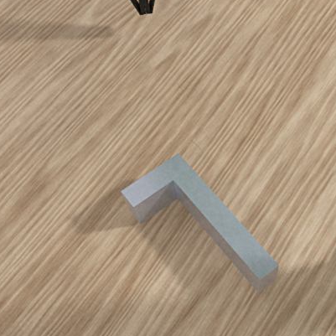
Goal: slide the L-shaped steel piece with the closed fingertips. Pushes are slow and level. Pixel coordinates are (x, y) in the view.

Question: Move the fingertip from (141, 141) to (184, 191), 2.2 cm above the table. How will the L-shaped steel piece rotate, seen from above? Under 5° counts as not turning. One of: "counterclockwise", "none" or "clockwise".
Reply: none
